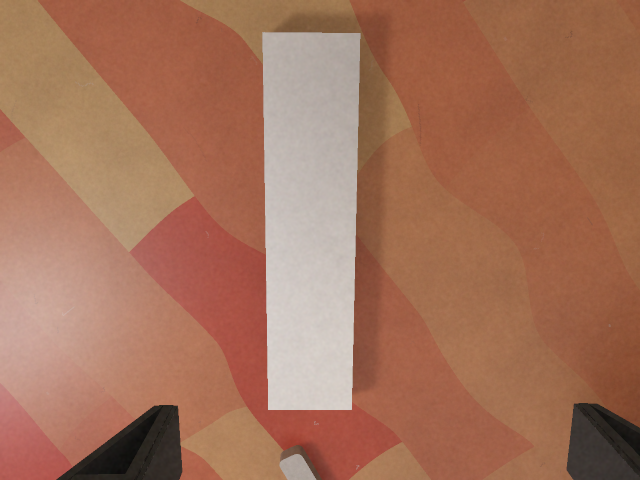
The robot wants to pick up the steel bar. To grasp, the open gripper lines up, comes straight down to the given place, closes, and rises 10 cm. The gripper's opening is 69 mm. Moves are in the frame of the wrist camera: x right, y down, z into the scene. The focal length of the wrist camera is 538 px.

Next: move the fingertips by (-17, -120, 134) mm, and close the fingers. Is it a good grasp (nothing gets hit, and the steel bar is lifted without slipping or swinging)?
No.

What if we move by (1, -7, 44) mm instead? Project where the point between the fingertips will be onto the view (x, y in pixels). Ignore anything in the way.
(361, 346)

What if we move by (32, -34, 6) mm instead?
(543, 245)

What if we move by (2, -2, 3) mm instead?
(384, 418)

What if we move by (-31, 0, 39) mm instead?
(236, 380)

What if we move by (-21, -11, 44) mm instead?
(275, 335)

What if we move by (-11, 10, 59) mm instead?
(316, 395)
